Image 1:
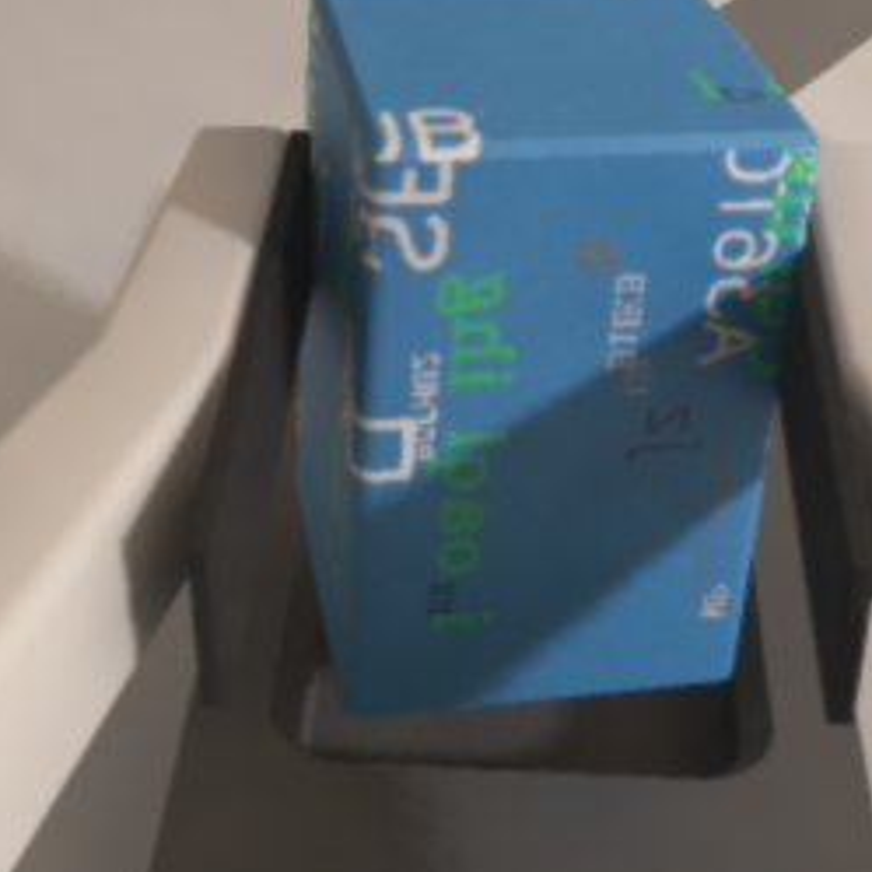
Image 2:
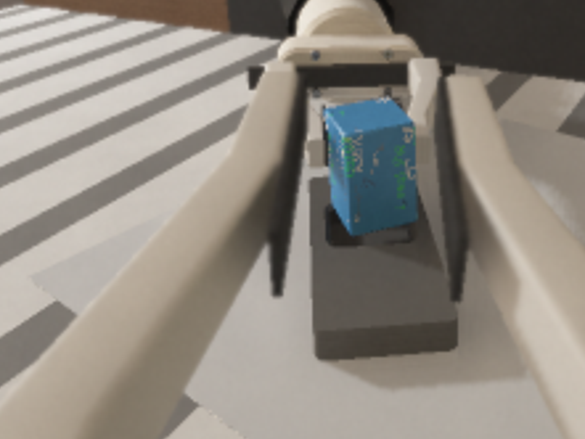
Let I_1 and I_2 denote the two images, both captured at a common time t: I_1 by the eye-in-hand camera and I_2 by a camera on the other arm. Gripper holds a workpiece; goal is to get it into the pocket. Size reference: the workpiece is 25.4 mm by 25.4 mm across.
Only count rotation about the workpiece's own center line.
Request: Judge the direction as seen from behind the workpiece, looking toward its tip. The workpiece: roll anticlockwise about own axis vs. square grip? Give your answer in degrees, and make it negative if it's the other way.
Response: 14.1
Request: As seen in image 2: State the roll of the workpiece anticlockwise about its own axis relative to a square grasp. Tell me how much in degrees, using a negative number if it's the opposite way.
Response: 14.1
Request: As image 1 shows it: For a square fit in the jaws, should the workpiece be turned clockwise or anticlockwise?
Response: Clockwise
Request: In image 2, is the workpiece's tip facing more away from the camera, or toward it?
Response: Away
